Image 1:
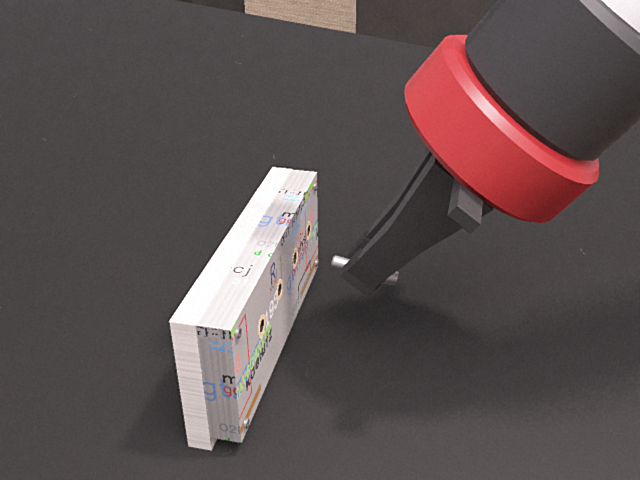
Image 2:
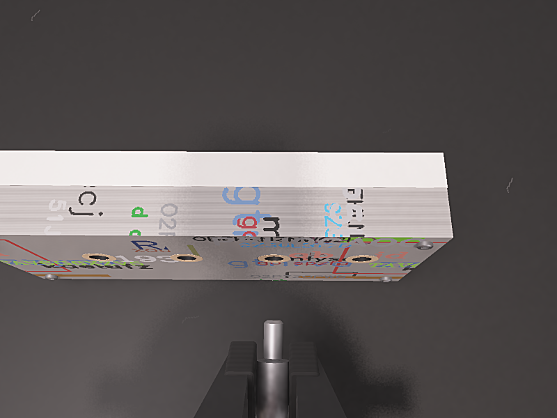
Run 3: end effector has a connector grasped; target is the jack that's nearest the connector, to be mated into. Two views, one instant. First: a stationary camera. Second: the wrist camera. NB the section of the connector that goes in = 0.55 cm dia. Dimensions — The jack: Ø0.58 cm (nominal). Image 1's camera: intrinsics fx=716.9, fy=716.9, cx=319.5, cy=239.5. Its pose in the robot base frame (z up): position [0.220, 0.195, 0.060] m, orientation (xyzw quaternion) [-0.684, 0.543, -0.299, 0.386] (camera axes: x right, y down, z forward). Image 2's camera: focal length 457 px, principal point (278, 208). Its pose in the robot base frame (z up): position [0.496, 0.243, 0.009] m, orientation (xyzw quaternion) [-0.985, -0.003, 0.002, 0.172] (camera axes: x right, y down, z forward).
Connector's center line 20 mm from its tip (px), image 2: (272, 394)
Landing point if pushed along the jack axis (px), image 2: (274, 257)
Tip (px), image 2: (273, 320)
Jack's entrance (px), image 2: (274, 258)
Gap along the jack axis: 18 mm
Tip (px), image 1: (332, 260)
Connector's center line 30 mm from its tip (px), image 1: (394, 277)
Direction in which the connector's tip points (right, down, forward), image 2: [0.02, -0.98, 0.17]
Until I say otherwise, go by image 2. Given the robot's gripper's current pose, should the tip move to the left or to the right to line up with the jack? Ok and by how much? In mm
0 mm
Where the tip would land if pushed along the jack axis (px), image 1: (295, 256)
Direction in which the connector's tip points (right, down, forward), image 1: [-0.96, -0.26, 0.12]
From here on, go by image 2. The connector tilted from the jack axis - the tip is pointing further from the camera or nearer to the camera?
Nearer
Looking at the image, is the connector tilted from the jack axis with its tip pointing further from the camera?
No
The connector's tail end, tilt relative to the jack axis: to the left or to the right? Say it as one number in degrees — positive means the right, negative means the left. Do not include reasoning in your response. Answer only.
0
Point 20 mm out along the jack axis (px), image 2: (273, 327)
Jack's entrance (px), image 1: (295, 258)
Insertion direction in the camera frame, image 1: [-0.97, -0.11, 0.20]
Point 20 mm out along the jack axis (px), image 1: (336, 263)
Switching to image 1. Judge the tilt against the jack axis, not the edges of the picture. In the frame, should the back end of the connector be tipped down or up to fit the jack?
up
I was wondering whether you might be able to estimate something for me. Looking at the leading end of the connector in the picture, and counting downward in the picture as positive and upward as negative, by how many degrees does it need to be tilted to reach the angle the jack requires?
+8°
